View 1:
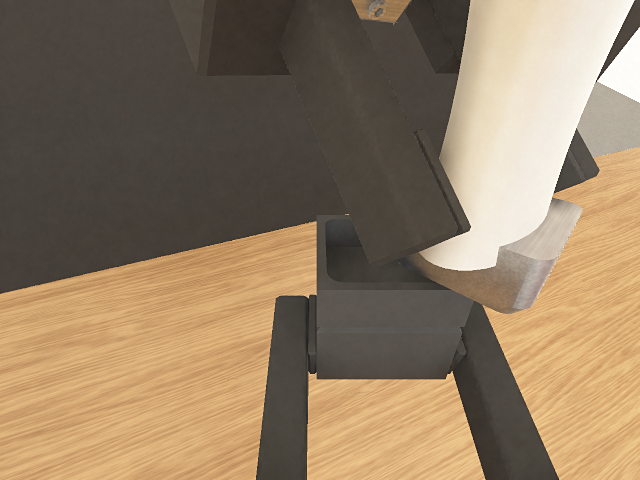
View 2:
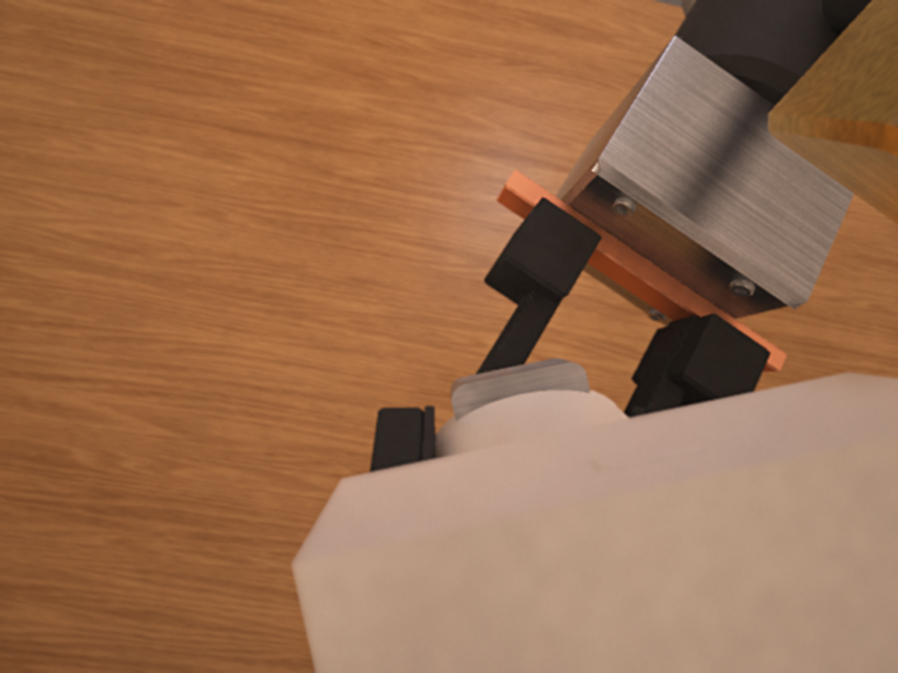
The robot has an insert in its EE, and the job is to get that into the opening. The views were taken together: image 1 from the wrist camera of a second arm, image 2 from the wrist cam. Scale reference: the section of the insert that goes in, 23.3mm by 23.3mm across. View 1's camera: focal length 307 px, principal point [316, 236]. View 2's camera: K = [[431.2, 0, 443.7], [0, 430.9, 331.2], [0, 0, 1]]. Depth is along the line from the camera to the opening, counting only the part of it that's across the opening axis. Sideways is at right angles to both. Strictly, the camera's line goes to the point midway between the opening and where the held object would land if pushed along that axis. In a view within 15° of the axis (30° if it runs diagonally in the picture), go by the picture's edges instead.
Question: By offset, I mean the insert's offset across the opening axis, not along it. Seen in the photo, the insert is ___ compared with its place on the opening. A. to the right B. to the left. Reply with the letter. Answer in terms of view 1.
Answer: A
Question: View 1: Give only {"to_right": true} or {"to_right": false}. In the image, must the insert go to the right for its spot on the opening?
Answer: {"to_right": false}
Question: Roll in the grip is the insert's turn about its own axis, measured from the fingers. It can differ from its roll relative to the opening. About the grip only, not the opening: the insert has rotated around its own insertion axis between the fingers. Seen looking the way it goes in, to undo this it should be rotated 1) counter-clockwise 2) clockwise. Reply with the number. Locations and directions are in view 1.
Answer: 2
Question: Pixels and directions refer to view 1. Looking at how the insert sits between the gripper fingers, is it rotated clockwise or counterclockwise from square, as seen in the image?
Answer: Counterclockwise
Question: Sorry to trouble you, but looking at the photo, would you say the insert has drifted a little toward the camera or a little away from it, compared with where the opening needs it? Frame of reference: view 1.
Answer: toward
